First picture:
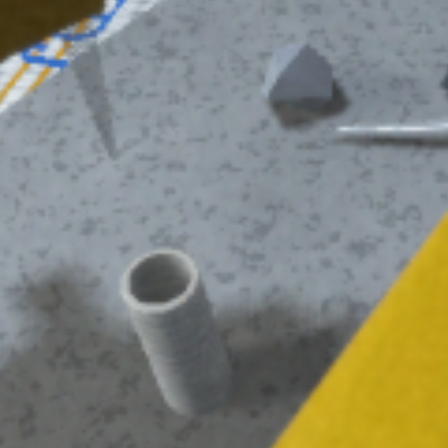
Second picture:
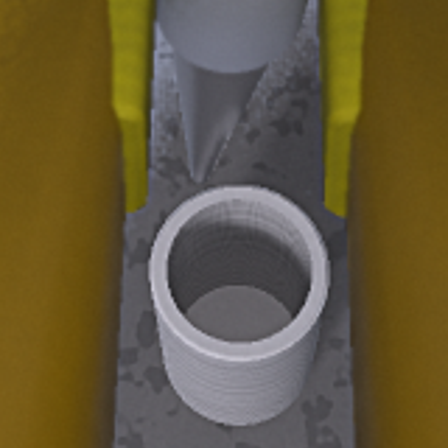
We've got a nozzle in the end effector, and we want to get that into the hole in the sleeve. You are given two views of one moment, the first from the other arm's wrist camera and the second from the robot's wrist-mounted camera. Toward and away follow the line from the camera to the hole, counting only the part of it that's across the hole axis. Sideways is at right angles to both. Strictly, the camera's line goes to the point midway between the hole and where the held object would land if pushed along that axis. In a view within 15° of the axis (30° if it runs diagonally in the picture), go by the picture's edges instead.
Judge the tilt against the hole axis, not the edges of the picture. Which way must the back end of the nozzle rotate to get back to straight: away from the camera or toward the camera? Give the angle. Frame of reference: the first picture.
Away from the camera, 3°
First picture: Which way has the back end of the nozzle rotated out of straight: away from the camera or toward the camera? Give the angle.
Toward the camera, 3°
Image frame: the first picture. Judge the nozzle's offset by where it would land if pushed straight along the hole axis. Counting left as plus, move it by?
-0.8 mm
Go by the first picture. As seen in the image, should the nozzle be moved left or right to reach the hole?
Right
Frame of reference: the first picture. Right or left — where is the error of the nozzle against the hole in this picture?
Left
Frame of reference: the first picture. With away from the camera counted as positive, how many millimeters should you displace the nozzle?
-3.3 mm
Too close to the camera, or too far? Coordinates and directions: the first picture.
Too far.
